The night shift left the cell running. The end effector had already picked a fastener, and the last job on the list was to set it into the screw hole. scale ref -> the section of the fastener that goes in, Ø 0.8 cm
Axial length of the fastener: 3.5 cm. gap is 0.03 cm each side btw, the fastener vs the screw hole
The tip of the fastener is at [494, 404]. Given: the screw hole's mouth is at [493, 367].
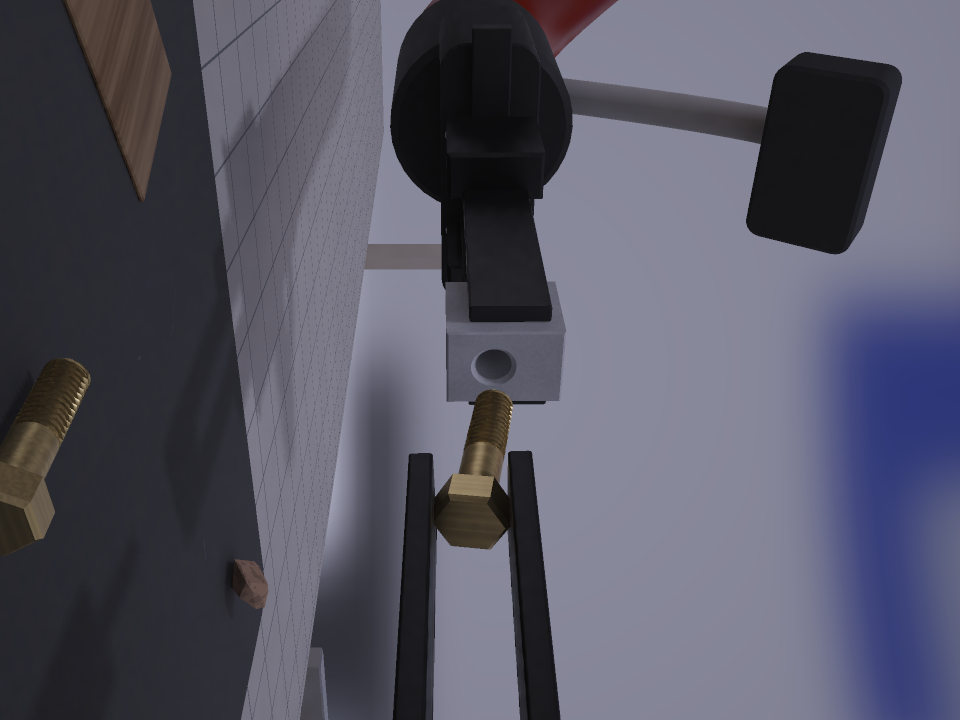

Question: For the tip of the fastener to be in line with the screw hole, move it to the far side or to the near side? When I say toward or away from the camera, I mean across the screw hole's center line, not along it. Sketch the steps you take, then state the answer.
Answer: Tip at [494, 404], screw hole at [493, 367]
Gap along the axis ≈ 27.8 mm
Pushed straight in, it lands at [487, 332]
Its miss has a component of 35.3 px to the near side
Scale that way ≈ 3.61 px/mm
Offset = 35.3 / 3.61 = 9.8 mm
Answer: Far side
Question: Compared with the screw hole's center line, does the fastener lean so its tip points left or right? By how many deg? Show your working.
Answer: Tip at [494, 404]
30 mm back along its center line: [473, 505]
If it were straight, that would be at [503, 504]
The difference has a component of 29.7 px left
At about 5.66 px/mm, that's 29.7 / 5.66 = 5.2 mm
Its rear end leans asin(5.2 / 30) = 10° that way, so its tip points right
Answer: Right, 10°
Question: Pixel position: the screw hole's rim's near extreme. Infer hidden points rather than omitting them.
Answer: [492, 351]
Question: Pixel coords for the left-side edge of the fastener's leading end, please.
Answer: [475, 403]
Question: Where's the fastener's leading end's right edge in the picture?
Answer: [512, 404]
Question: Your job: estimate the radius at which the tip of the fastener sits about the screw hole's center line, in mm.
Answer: 9.8 mm
